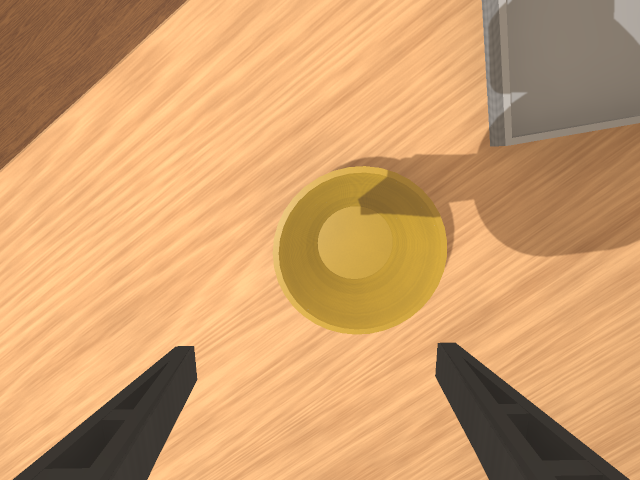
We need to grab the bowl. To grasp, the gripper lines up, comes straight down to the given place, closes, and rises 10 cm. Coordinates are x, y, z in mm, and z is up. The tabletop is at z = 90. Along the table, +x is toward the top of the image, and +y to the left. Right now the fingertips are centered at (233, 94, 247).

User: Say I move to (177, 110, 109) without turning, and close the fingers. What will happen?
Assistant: A finger hits the bowl on the way in.

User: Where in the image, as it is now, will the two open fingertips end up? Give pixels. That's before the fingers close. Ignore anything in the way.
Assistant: (244, 321) and (338, 320)

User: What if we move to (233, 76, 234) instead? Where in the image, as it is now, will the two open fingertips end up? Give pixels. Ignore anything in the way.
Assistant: (271, 338) and (484, 336)

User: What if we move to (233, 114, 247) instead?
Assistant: (118, 363) and (359, 360)

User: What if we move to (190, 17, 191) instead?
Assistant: (426, 378) and (567, 376)
